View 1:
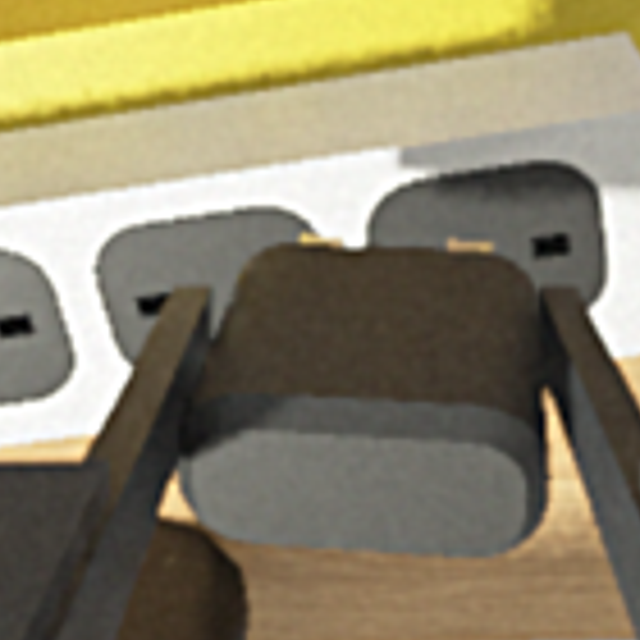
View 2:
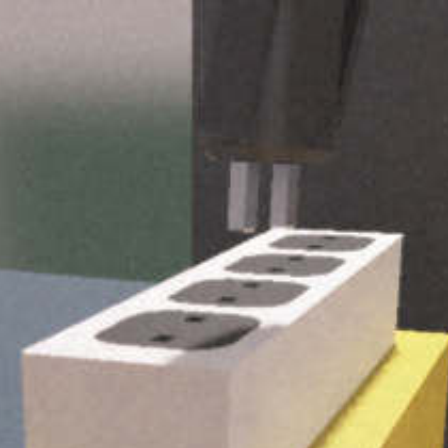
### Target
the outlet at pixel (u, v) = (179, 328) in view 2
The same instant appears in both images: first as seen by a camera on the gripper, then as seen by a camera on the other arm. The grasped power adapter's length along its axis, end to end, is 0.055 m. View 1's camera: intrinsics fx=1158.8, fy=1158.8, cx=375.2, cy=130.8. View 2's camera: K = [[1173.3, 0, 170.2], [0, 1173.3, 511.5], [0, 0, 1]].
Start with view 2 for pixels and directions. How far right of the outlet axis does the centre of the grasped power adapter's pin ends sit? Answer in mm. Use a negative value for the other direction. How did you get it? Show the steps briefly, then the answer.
Tip at (263, 230), outlet at (179, 328)
Gap along the axis ≈ 21.3 mm
Pushed straight in, it lands at (260, 321)
Its miss has a component of 80.9 px right
Scale that way ≈ 4.25 px/mm
Offset = 80.9 / 4.25 = 19.0 mm
Answer: 19.0
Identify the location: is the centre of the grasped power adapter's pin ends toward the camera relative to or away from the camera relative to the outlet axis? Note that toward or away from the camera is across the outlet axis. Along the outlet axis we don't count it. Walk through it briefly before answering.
View 2: tip at (263, 230), outlet at (179, 328)
View 1: tip at (396, 248), outlet at (488, 255)
Let g be the gap along the axis, d the offset away from view 2's camera, and s the offset to the right in view 2
s ≈ 19.0 mm
In view 2 it looks 22.5 mm out along the axis: 0.98 g + 0.21 d - 0.01 s = 22.5
In view 1 it looks -13.4 mm across the axis (right is positive): -0.96 d - 0.28 s = -13.4
Solving: g = 21.3 mm, d = 8.4 mm
Answer: Away
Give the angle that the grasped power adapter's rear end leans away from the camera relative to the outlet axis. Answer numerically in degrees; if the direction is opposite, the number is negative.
5
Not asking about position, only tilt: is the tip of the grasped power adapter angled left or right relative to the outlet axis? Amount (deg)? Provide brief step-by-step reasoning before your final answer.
Tip at (263, 230)
30 mm back along its center line: (271, 93)
If it were straight, that would be at (266, 92)
The difference has a component of 5.0 px right
At about 4.48 px/mm, that's 5.0 / 4.48 = 1.1 mm
Its rear end leans asin(1.1 / 30) = 2° that way, so its tip points left
Answer: Left, 2°
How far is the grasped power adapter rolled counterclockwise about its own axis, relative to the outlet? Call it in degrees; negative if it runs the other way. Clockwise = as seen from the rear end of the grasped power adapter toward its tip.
-10
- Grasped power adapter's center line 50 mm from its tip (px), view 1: (361, 465)
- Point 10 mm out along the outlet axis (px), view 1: (493, 285)
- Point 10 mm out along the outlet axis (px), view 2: (179, 285)
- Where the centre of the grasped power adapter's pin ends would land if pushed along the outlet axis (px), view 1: (394, 187)
